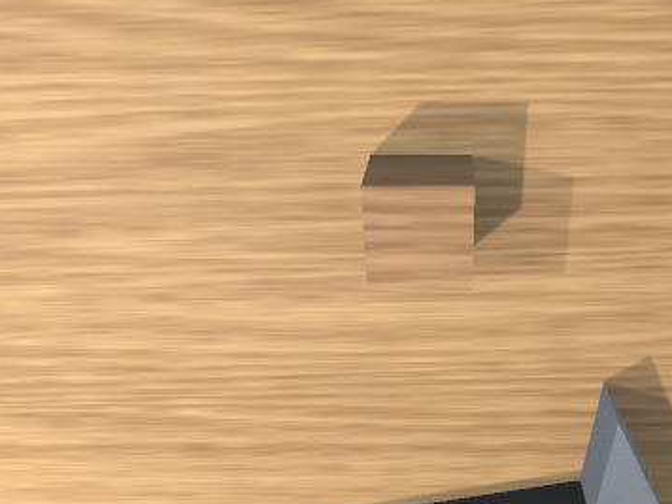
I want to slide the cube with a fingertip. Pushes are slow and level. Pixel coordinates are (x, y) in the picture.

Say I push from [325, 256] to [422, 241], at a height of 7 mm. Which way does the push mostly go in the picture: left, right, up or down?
right

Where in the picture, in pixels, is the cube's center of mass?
[420, 221]

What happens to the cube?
It slides, and turns counterclockwise by about 50° (seen from above).
